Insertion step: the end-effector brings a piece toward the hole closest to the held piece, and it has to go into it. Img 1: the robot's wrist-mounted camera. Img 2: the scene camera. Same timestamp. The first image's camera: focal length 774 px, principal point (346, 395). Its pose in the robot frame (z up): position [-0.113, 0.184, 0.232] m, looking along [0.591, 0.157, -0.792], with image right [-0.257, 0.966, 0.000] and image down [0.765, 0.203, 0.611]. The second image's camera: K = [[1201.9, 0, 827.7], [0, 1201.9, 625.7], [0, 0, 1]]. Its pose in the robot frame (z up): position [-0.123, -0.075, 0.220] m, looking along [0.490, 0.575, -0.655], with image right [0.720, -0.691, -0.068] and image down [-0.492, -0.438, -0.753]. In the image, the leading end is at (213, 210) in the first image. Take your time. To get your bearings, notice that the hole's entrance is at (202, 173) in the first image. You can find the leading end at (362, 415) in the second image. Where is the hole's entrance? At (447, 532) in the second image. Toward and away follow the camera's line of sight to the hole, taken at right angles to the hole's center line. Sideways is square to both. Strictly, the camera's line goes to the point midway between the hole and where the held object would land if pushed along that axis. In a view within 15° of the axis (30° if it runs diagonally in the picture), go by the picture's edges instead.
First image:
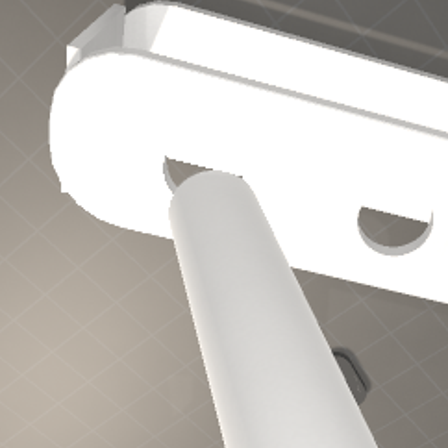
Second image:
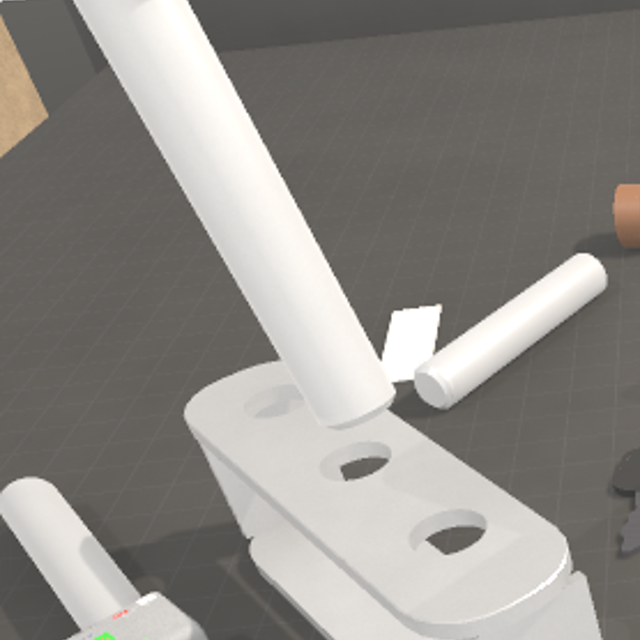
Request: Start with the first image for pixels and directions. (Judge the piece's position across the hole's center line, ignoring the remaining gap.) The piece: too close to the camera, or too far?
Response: Too close

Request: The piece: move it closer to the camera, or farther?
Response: Farther

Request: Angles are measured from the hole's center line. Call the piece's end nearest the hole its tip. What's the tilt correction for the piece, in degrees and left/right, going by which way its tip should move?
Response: 15° right

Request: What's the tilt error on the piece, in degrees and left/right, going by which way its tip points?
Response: 15° left

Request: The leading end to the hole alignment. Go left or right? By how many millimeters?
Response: 5 mm left

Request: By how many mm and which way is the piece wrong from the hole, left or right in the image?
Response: 5 mm right

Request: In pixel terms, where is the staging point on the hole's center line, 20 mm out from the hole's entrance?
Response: (189, 208)

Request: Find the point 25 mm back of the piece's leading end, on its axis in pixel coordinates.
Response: (234, 267)

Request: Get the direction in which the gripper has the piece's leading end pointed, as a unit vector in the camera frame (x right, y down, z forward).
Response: [-0.28, -0.59, 0.76]

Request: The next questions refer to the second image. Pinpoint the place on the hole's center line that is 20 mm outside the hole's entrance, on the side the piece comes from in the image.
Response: (424, 463)

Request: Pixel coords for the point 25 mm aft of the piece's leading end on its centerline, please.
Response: (303, 310)

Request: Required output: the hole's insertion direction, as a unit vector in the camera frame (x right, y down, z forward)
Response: [0.07, 0.75, 0.65]

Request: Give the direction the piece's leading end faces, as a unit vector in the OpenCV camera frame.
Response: [0.30, 0.81, 0.51]

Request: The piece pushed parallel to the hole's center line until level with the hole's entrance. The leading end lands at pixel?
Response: (407, 536)

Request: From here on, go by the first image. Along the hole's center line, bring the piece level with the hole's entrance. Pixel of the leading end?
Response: (232, 149)
